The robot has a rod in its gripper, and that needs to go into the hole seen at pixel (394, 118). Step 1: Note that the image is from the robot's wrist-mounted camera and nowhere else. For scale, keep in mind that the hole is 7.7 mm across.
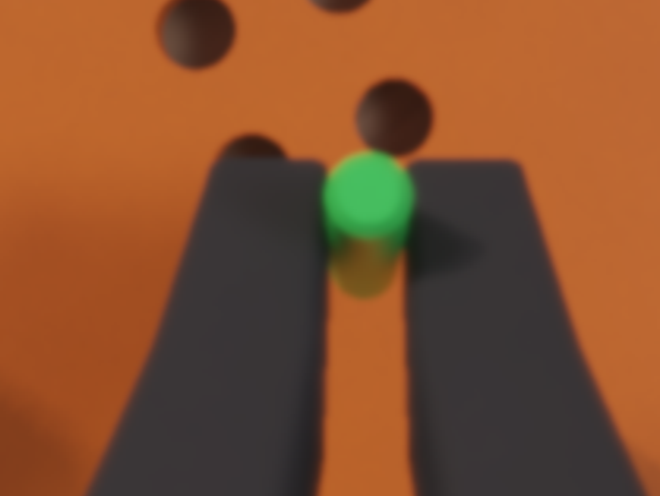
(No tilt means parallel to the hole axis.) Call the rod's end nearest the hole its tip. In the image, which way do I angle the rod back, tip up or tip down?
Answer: Tip up

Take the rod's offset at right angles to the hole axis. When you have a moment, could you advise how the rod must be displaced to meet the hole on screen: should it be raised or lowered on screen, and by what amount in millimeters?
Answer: Raised, 13 mm

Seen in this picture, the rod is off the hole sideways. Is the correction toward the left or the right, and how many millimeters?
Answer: Toward the right, 3 mm

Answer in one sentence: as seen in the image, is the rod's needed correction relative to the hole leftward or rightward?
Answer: Its needed correction is rightward.

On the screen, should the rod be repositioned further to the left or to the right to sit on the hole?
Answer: It should be repositioned further to the right.
